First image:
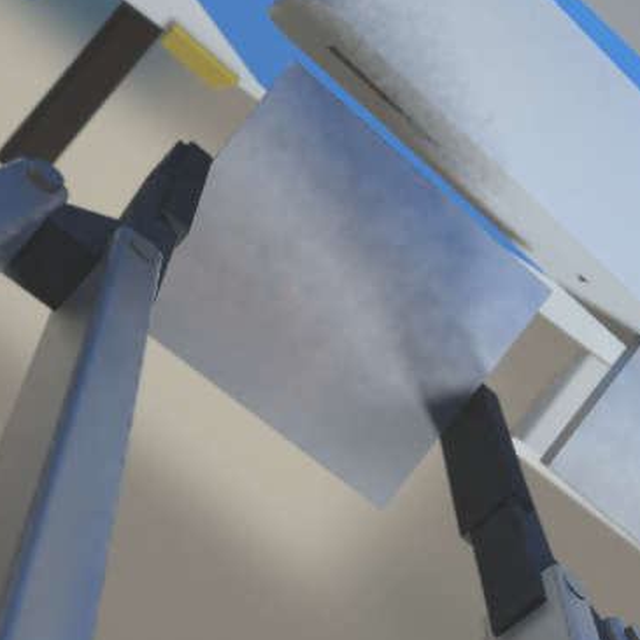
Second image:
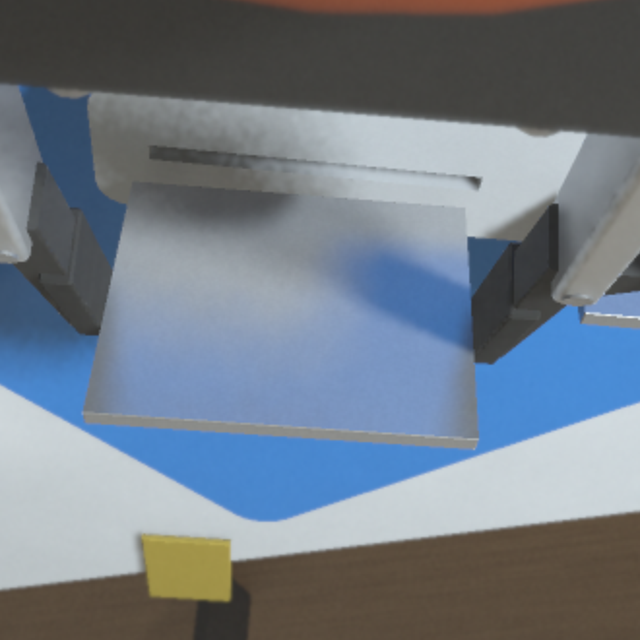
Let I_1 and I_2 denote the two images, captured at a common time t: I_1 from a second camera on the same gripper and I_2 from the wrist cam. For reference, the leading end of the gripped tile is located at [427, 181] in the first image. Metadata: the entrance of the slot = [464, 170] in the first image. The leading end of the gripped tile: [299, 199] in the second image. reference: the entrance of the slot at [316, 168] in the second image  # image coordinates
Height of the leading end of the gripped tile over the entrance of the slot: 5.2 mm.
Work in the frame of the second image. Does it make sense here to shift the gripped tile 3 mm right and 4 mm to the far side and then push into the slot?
No. That move goes the wrong way. Move the gripped tile 3 mm right and 4 mm to the near side. Then guide it straight in.

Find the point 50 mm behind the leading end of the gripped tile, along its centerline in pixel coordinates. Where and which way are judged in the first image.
[264, 386]

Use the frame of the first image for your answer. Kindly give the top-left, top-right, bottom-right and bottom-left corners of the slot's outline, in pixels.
[326, 47], [333, 45], [590, 283], [578, 280]

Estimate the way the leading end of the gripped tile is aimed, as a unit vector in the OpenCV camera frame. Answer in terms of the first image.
[0.62, -0.78, 0.06]

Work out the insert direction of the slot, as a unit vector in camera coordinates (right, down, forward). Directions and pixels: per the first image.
[0.62, -0.78, 0.06]

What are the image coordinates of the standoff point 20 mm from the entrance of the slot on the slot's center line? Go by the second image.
[312, 241]

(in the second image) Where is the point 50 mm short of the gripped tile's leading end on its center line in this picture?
[284, 406]

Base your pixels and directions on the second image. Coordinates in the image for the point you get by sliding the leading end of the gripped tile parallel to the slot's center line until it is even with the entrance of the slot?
[301, 181]

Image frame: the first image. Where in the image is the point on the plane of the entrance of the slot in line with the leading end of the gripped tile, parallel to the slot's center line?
[444, 160]

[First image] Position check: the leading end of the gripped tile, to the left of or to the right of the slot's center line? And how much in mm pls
Left, 4 mm

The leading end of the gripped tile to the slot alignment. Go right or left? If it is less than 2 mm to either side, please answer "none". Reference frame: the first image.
Right
